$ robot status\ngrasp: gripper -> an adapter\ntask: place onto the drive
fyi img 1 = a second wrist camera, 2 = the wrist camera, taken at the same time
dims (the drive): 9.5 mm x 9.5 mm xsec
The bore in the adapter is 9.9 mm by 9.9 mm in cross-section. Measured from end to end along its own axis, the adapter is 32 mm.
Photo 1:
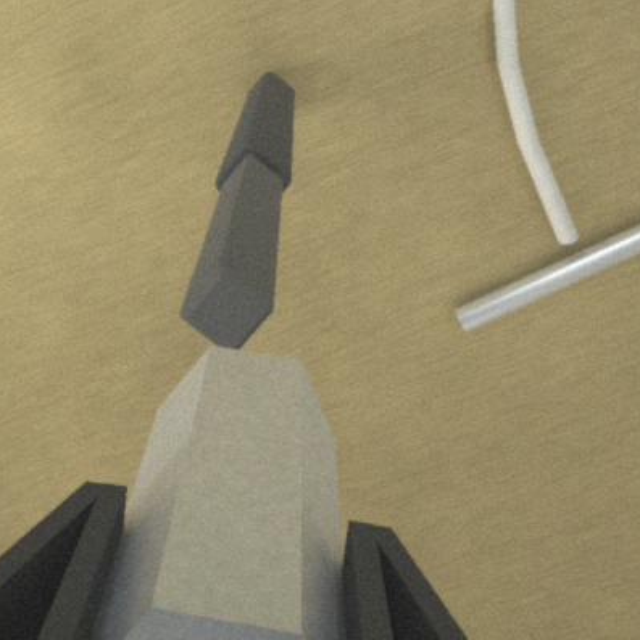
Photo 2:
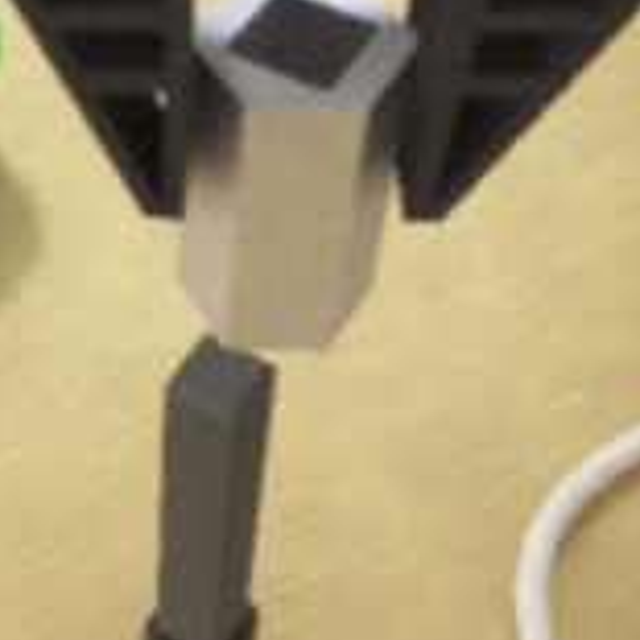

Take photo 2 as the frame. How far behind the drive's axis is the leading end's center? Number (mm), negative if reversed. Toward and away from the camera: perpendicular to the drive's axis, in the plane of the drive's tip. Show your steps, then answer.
Photo 2: leading end at [274, 285], drive at [221, 372]
Photo 1: leading end at [245, 421], drive at [225, 315]
Let g be the gap along the axis, d the offset away from photo 2's camera, and s the offset to the right in photo 2
s ≈ 4.6 mm
In photo 2 it looks 8.9 mm out along the axis: 0.6 g + 0.8 d - 0.02 s = 8.9
In photo 1 it looks 10.2 mm out along the axis: 0.48 g - 0.88 d + 0.02 s = 10.2
Solving: g = 17.5 mm, d = -1.9 mm
So: -1.9

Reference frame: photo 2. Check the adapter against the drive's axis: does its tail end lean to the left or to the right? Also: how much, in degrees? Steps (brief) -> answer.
Leading end at [274, 285]
30 mm back along its center line: [301, 52]
If it were straight, that would be at [300, 53]
The difference has a component of 0.3 px to the right
At about 12.08 px/mm, that's 0.3 / 12.08 = 0.0 mm
Its tail end leans asin(0.0 / 30) = 0° that way
So: 0°

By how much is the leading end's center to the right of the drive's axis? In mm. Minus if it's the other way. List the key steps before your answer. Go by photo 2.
Leading end at [274, 285], drive at [221, 372]
Gap along the axis ≈ 17.6 mm
Pushed straight on, it lands at [261, 391]
Its miss has a component of 42.3 px to the right
Scale that way ≈ 9.29 px/mm
Offset = 42.3 / 9.29 = 4.6 mm
So: 4.6

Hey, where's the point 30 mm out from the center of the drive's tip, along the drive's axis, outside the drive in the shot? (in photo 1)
[191, 477]

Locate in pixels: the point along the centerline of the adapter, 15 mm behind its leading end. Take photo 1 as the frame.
[233, 530]

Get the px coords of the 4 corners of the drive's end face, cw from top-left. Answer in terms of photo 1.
[220, 275], [267, 312], [230, 354], [184, 318]

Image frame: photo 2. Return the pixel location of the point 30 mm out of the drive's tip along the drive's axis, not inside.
[236, 179]

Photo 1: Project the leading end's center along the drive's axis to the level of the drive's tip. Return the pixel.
[255, 336]
